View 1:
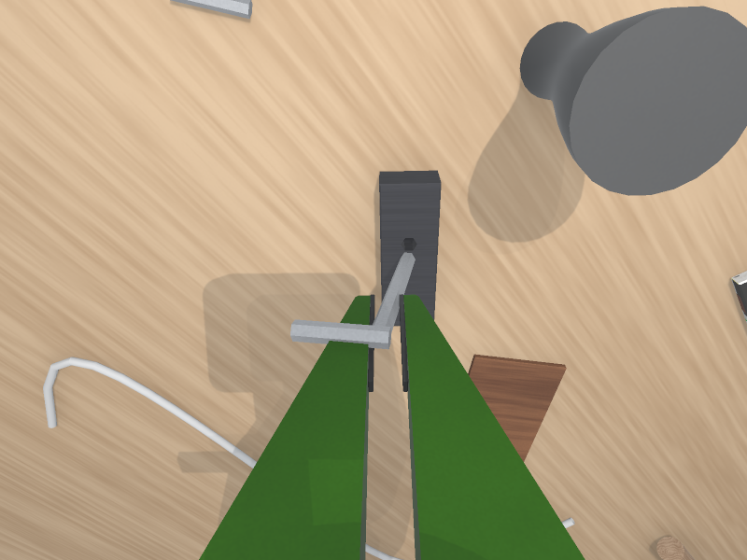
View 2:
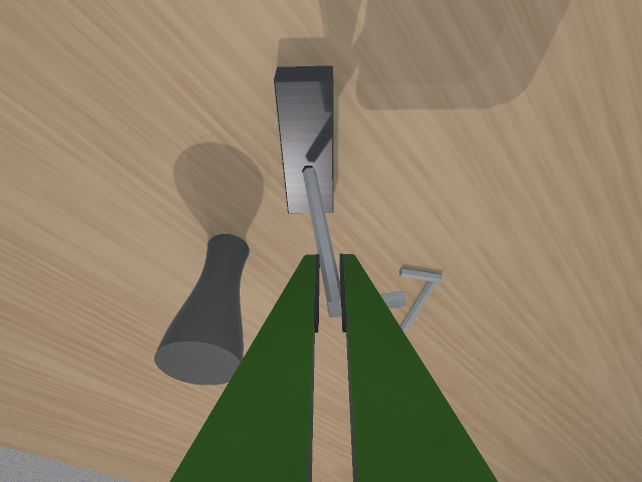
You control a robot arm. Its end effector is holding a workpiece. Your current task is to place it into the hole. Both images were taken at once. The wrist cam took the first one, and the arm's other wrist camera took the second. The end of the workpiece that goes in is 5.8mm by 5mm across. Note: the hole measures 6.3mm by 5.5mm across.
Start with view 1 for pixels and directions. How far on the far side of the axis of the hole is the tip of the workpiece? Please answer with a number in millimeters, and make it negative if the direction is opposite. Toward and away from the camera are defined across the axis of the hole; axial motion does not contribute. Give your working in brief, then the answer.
View 1: tip at (407, 258), hole at (409, 244)
View 2: tip at (309, 171), hole at (308, 171)
Let g be the gap along the axis, d the offset away from view 1's camera, and s the offset to the right in view 1
s ≈ -1.0 mm
In view 1 it looks 5.4 mm out along the axis: 0.46 g + 0.89 d = 5.4
In view 2 it looks 0.3 mm out along the axis: 0.55 g - 0.82 d + 0.16 s = 0.3
Solving: g = 5.6 mm, d = 3.2 mm
So: 3.2
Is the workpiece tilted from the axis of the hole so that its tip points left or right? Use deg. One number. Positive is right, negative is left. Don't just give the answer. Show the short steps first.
Tip at (407, 258)
50 mm back along its center line: (387, 312)
If it were straight, that would be at (415, 341)
The difference has a component of 24.4 px left
At about 3.46 px/mm, that's 24.4 / 3.46 = 7.1 mm
Its rear end leans asin(7.1 / 50) = 8° that way, so its tip points right
So: 8
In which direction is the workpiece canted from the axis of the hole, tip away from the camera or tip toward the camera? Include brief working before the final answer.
Tip at (407, 258)
50 mm back along its center line: (387, 312)
If it were straight, that would be at (415, 341)
The difference has a component of 28.1 px toward the camera
At about 2.76 px/mm, that's 28.1 / 2.76 = 10.2 mm
Its rear end leans asin(10.2 / 50) = 12° that way, so its tip points away from the camera
So: Away
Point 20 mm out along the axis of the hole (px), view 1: (411, 270)
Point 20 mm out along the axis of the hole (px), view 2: (307, 198)
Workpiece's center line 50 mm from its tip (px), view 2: (329, 270)
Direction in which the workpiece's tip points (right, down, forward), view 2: [-0.15, -0.80, 0.58]
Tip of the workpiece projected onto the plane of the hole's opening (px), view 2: (309, 164)
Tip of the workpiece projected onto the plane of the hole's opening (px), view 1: (407, 251)
